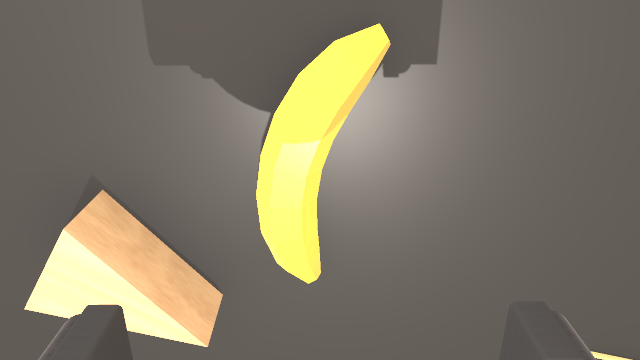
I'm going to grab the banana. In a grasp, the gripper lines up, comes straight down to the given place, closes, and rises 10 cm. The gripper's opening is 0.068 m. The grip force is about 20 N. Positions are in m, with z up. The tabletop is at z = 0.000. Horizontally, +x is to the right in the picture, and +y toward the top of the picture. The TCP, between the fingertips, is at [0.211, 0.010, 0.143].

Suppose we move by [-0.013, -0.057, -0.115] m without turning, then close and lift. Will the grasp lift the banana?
No
